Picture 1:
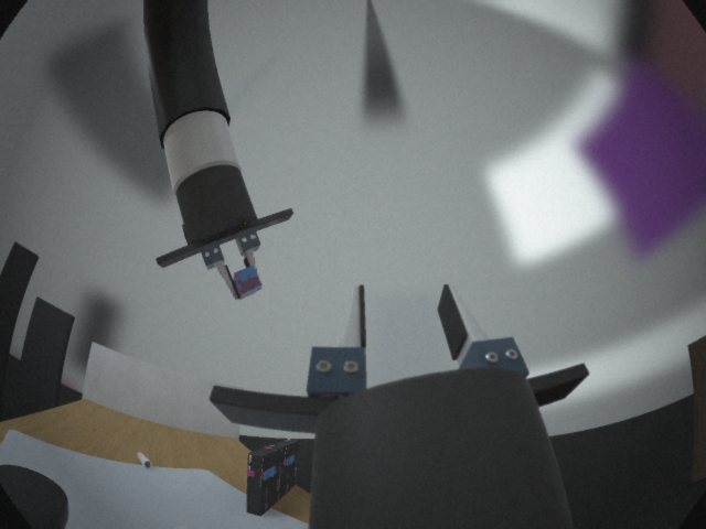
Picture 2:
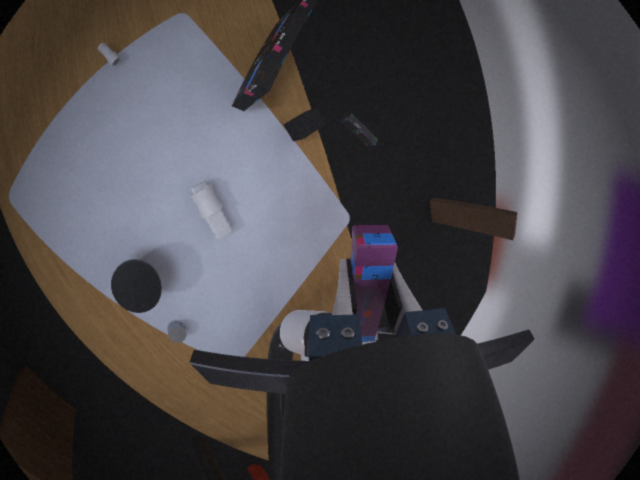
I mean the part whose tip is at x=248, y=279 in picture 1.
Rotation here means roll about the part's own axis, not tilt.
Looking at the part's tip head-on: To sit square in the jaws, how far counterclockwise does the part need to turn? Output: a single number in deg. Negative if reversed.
0.0
